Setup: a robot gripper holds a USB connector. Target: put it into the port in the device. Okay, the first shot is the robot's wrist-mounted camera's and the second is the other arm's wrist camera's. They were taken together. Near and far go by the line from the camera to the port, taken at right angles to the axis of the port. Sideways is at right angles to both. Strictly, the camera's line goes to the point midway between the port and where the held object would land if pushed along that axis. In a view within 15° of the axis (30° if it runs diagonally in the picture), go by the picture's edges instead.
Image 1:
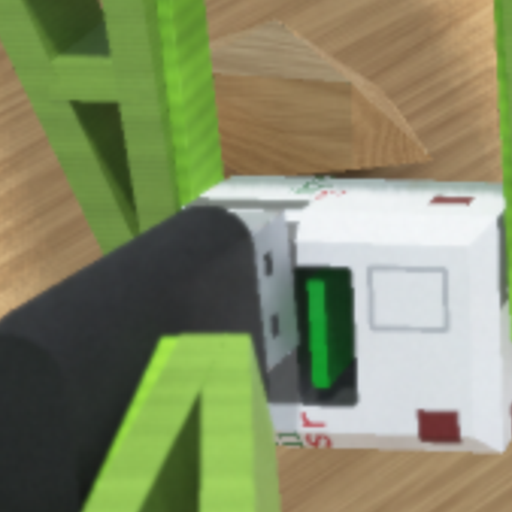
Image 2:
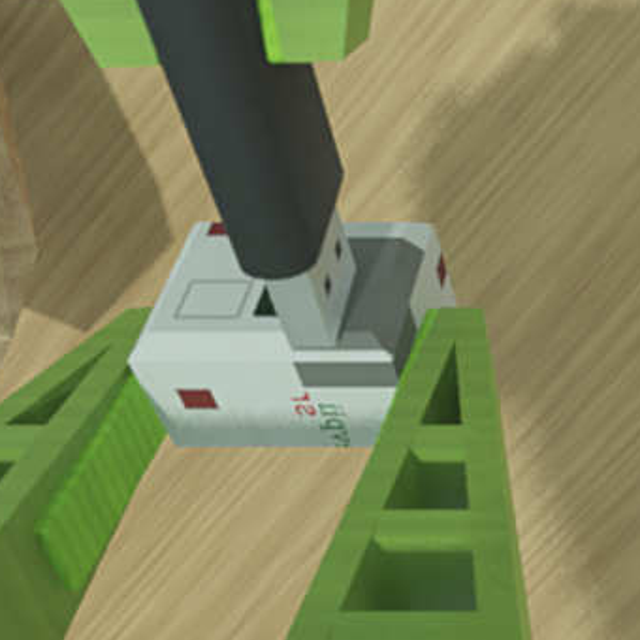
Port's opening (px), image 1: (326, 336)
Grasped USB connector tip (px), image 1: (267, 278)
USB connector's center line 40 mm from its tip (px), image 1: (76, 422)
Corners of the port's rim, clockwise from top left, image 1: (292, 264), (352, 266), (358, 407), (299, 406)
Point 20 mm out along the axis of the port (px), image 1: (257, 407)
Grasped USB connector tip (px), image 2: (323, 307)
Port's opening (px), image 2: (292, 275)
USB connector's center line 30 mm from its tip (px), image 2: (242, 66)
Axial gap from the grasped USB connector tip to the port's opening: 0 mm
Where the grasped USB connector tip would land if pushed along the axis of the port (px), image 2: (324, 309)
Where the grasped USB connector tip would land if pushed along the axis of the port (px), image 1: (268, 277)
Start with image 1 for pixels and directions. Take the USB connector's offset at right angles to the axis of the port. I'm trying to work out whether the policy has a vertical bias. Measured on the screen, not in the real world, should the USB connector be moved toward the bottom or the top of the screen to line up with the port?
Bottom
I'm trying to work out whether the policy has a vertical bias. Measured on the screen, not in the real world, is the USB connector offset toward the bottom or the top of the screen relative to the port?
Top
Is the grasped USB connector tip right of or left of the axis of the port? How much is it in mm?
Left, 5 mm
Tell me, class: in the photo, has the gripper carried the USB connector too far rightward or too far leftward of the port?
It has carried it too far leftward.
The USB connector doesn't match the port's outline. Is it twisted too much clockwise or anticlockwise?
anticlockwise
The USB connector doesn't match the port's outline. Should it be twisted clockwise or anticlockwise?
clockwise
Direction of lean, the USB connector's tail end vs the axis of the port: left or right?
Left
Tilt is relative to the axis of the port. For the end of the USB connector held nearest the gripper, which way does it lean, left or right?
left
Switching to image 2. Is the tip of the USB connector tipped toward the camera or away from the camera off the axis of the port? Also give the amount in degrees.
Away, 1°
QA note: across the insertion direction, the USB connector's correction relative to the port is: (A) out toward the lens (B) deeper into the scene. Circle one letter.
B
